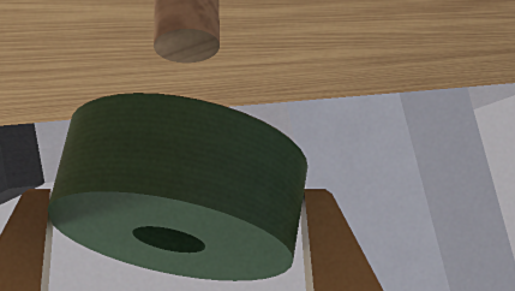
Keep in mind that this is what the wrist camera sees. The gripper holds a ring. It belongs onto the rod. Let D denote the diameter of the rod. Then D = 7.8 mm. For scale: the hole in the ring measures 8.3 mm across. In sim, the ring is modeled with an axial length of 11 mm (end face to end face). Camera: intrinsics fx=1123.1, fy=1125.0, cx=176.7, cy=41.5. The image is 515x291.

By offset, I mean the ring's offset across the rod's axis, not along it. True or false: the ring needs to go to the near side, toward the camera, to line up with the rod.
True
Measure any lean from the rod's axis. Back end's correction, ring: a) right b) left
a
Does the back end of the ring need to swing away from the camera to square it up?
No
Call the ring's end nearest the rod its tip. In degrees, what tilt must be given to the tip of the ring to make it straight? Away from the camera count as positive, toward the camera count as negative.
+4.2°
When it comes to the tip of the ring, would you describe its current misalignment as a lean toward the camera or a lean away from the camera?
Toward
